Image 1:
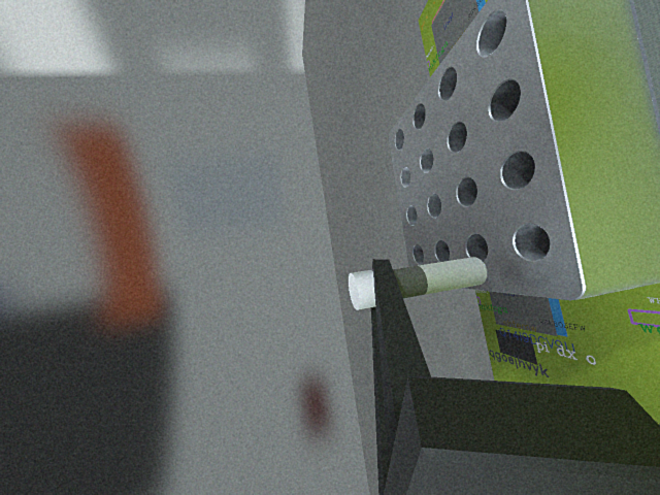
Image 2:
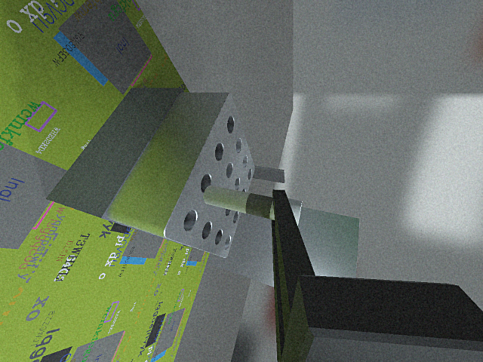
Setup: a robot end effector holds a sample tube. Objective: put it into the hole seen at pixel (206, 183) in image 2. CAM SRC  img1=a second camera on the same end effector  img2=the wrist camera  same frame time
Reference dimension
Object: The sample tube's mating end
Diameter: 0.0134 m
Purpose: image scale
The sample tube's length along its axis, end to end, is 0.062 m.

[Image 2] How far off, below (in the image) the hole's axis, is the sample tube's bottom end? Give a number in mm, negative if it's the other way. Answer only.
8

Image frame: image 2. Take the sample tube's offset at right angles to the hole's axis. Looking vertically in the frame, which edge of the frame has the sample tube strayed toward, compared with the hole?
The bottom edge

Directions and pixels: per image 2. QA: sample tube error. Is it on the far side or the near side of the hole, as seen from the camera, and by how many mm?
Near side, 14 mm

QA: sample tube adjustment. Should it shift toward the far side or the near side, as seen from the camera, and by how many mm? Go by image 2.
Far side, 14 mm

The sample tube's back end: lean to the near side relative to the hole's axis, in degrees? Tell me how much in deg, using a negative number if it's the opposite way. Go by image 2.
0

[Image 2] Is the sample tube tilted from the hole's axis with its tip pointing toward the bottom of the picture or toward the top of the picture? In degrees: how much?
0°

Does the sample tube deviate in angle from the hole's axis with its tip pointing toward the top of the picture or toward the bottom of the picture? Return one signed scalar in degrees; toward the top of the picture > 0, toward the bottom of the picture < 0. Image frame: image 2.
0
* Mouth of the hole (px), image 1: (476, 248)
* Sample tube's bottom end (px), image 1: (477, 270)
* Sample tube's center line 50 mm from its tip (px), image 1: (379, 286)
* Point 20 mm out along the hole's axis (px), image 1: (442, 253)
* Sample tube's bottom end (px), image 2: (208, 194)
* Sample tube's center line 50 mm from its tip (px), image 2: (279, 209)
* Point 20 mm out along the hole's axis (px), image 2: (229, 187)
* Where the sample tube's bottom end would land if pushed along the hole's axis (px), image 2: (194, 191)
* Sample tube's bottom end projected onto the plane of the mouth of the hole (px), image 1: (497, 267)

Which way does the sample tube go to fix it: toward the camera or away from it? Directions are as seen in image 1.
Away from the camera, 11 mm.

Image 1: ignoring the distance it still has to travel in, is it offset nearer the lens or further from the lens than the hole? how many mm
nearer the lens, 11 mm
